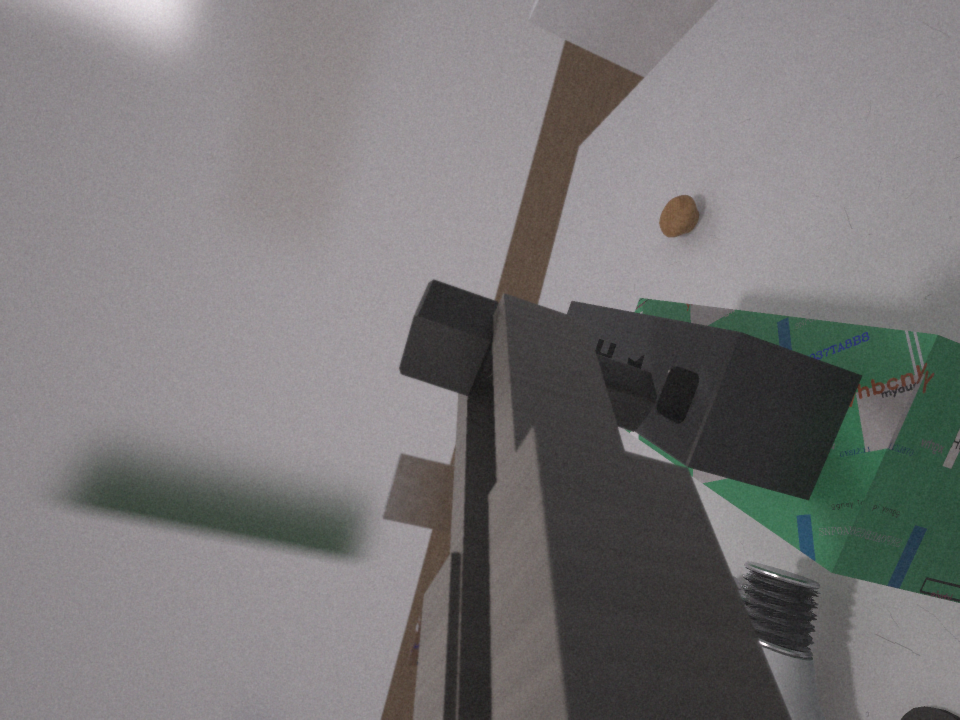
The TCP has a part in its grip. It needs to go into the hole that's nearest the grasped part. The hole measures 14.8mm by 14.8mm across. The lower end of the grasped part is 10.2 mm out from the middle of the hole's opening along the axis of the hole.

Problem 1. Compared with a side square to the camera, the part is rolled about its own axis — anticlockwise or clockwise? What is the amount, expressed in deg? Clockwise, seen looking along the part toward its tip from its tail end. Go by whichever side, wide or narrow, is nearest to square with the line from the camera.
Clockwise, 35°

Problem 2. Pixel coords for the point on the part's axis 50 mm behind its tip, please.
[472, 344]

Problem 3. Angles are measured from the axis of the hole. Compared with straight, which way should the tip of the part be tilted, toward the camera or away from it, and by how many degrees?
Away from the camera, 8°

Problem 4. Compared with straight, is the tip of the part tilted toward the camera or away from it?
The tip is tilted 8° toward the camera.

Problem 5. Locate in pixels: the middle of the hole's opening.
[676, 393]

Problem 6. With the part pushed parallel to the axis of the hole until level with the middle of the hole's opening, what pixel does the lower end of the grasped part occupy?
[672, 411]

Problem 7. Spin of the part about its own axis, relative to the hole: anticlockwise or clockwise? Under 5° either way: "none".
Clockwise

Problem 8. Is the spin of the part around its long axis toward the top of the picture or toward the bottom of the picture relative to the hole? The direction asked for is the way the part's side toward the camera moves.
Down

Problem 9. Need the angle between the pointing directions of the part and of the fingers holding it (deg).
98°

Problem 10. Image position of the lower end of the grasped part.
[641, 401]

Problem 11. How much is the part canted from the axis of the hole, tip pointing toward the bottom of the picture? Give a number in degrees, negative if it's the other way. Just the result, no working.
2

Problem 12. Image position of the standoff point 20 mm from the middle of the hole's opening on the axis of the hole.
[615, 374]

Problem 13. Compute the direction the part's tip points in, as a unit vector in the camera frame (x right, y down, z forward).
[0.94, 0.32, 0.09]

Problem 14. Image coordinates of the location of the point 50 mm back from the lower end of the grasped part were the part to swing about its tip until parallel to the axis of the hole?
[474, 351]

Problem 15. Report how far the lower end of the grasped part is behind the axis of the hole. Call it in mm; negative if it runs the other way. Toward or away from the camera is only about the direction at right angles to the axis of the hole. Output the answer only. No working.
-0.8
